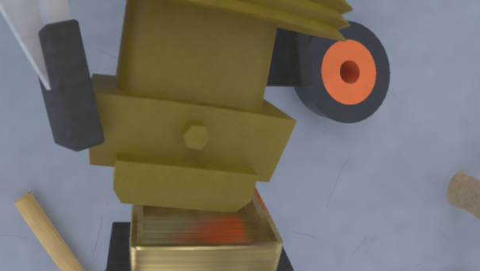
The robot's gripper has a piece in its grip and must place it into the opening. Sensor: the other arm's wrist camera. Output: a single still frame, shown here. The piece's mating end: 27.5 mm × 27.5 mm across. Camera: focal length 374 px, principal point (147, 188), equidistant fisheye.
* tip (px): (172, 182)
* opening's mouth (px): (200, 205)
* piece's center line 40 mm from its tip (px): (202, 3)
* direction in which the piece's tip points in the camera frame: [-0.14, 0.89, 0.44]
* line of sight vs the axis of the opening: 59 deg
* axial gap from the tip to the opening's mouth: 0.73 cm
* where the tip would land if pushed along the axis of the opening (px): (171, 209)
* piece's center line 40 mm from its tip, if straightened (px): (176, 0)
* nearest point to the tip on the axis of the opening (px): (202, 178)
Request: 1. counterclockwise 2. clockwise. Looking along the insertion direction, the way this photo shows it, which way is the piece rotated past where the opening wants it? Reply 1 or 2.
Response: 1
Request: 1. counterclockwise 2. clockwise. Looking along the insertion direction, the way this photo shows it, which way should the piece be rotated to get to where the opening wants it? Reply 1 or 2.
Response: 2
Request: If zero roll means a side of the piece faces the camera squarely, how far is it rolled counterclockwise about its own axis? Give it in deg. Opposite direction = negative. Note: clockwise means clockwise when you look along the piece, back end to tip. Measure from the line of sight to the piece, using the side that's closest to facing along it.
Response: 12
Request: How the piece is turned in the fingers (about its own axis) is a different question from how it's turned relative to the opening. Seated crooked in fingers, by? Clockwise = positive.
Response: +27°
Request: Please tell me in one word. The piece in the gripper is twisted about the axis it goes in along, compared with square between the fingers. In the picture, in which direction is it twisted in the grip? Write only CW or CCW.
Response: CW
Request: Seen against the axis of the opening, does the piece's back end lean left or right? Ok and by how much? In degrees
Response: right, 7 deg
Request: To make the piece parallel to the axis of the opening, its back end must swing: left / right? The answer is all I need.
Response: left
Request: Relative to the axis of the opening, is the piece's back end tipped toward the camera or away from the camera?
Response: away
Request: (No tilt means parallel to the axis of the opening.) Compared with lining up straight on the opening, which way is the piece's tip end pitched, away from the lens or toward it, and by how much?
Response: Toward the lens, 3°
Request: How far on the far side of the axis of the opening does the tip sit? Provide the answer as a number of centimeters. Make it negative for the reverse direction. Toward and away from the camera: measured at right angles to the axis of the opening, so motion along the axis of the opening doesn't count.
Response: -0.28
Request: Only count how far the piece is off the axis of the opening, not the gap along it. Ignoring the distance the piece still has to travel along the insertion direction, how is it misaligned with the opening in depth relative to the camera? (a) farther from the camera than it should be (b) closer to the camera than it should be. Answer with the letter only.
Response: b
